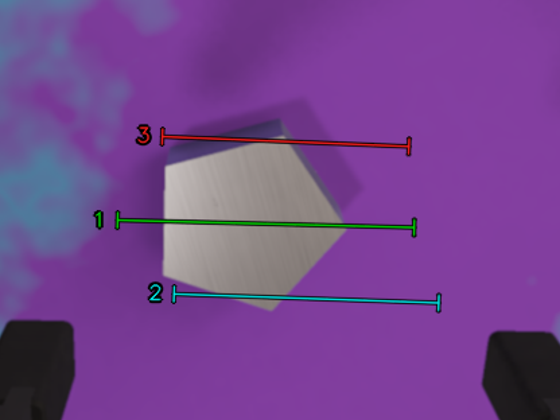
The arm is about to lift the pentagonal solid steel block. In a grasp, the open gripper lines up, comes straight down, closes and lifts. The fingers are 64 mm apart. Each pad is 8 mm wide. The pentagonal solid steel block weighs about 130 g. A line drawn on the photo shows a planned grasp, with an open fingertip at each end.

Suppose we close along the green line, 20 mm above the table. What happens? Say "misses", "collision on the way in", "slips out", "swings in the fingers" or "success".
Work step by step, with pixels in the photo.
Open fingertips: (117, 220) and (414, 227)
Way in: clear.
Between the pads: nothing. They close 7 mm short of it.
Answer: misses
